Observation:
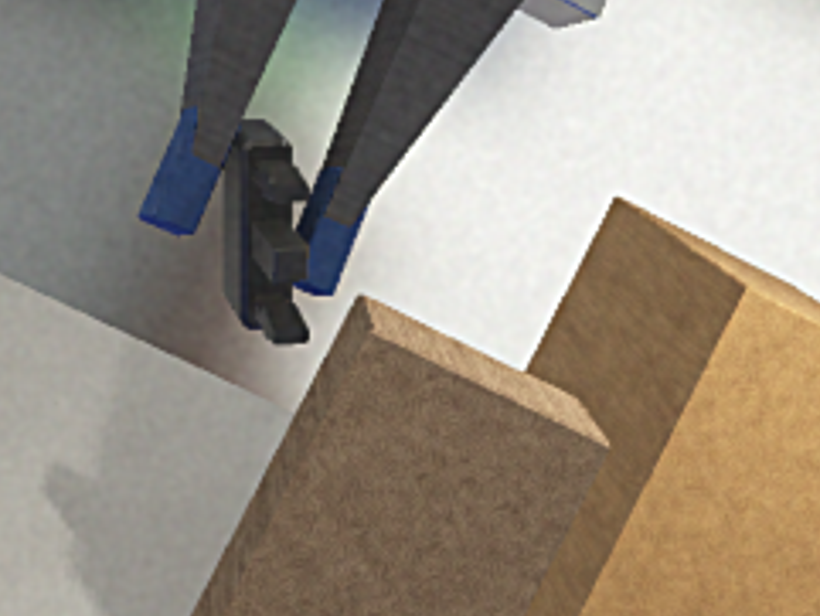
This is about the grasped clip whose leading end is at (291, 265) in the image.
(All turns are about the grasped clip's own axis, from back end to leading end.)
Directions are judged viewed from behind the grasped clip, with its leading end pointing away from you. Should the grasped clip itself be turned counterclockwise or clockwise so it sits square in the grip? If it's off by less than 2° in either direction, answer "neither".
counterclockwise

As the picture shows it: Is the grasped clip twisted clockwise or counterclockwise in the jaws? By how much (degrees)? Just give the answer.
28° counterclockwise

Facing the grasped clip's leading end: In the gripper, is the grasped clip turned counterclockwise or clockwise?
counterclockwise
